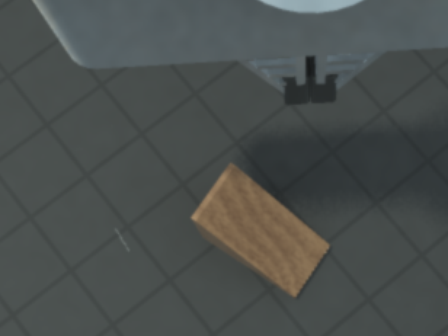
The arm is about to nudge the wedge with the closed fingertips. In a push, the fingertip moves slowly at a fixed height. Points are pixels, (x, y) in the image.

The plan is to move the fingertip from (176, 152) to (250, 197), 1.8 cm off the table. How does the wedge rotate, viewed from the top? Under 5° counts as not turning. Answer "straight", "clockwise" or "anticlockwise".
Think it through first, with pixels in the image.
In the image, it goes mostly right.
The center of mass is at (251, 227). Projected to the push's height, it's at (250, 223).
The push's line passes above the center of mass.
Pushing right, above the center of mass, turns it clockwise.
Answer: clockwise
